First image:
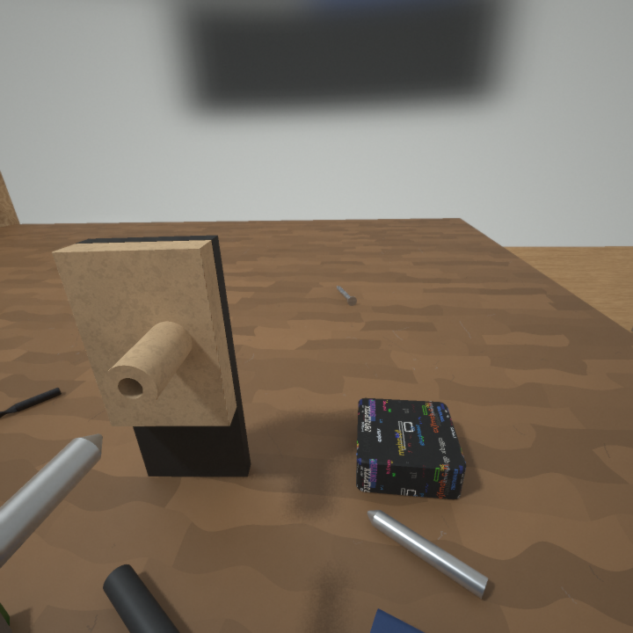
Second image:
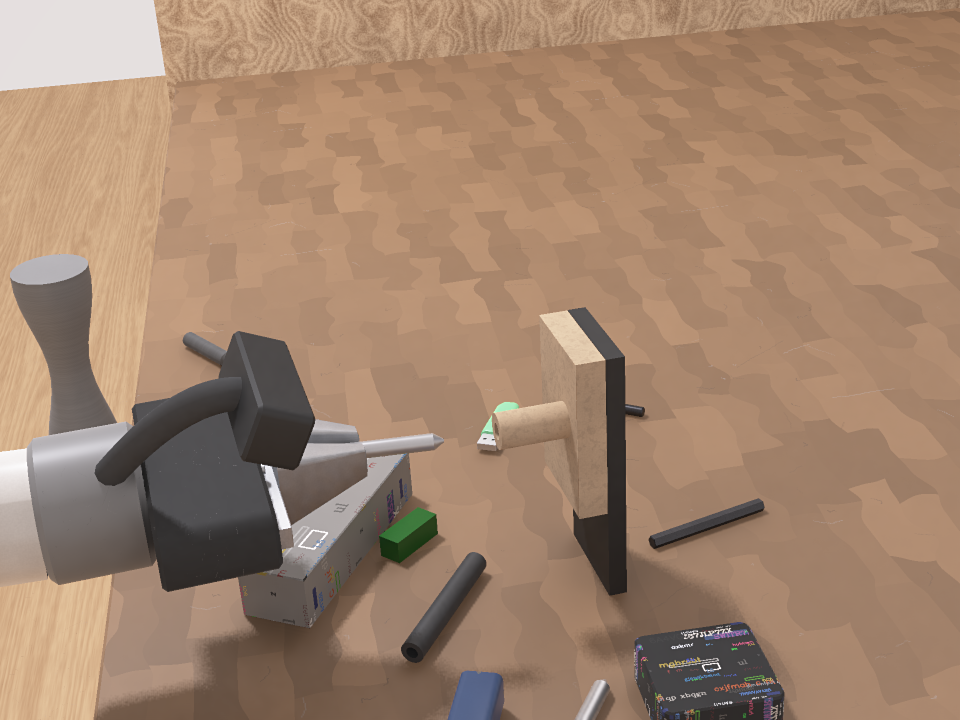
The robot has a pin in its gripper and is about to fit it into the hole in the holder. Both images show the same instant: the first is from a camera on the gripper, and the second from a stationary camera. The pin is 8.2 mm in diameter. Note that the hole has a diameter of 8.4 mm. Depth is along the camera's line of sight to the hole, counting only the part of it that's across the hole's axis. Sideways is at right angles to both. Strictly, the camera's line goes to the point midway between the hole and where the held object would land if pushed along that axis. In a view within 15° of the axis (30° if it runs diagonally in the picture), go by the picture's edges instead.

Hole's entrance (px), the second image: (496, 431)
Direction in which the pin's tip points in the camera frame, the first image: [0.18, -0.44, 0.88]
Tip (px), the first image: (99, 436)
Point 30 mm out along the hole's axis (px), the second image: (436, 442)
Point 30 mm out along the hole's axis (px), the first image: (73, 455)
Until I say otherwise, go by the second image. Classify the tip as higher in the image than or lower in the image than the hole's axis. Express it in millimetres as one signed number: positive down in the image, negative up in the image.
-0.2
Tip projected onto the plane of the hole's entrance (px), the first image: (147, 377)
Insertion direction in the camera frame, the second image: [0.97, -0.16, 0.20]
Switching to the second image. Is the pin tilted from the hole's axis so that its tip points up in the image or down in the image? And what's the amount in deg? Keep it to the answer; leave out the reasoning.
Down, 3 degrees
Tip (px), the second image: (443, 440)
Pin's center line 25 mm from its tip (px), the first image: (11, 525)
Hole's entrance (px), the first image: (130, 388)
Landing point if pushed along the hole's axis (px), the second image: (500, 430)
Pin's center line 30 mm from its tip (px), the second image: (380, 447)
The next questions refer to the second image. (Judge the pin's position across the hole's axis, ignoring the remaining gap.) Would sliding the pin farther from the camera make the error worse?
No
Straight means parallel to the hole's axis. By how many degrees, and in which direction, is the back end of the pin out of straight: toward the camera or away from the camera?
8°, away from the camera
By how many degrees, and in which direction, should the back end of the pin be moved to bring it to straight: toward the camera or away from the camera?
8°, toward the camera
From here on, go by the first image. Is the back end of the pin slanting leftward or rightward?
It slants leftward.
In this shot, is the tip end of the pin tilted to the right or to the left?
It's tilted to the right.
